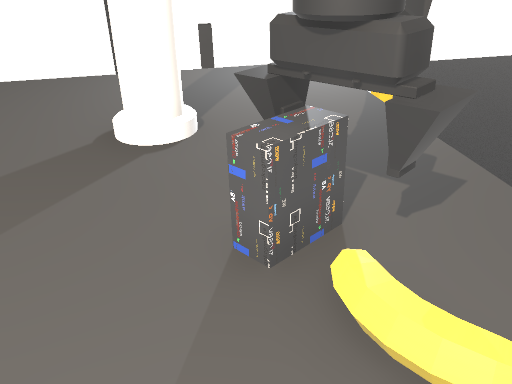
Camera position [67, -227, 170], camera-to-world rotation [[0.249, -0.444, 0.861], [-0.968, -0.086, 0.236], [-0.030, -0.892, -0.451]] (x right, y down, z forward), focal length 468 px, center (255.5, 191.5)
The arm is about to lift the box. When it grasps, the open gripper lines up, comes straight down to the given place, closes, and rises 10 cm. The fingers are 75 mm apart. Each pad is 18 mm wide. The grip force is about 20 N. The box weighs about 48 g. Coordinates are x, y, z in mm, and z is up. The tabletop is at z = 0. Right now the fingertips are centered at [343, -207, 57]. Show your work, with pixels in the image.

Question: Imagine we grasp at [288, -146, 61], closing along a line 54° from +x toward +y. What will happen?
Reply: Open fingertips: [183, 157] and [263, 199]
Their height above the table: 61 mm
Way in: clear.
Between the pads: nothing. They close 8 mm to the side of it.
Answer: The fingers miss it, and close on air.
